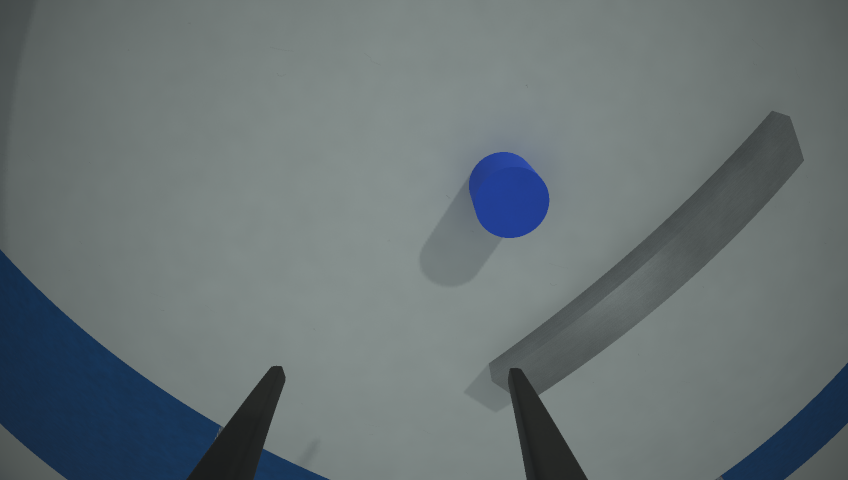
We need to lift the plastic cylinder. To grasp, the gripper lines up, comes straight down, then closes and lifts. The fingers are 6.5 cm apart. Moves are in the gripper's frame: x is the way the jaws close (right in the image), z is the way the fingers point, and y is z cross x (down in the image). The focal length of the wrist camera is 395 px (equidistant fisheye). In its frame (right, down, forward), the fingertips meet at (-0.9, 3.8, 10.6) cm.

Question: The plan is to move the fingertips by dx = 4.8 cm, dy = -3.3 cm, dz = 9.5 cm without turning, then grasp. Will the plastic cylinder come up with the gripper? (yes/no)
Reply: no

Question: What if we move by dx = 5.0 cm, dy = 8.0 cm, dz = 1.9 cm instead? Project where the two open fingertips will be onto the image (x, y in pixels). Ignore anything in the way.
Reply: (447, 463) and (583, 451)

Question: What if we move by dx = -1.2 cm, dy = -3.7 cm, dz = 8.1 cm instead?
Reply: (298, 168) and (451, 164)

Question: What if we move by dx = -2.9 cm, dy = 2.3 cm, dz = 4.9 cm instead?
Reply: (263, 325) and (411, 329)

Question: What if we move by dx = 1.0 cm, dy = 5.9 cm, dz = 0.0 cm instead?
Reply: (345, 475) and (512, 473)
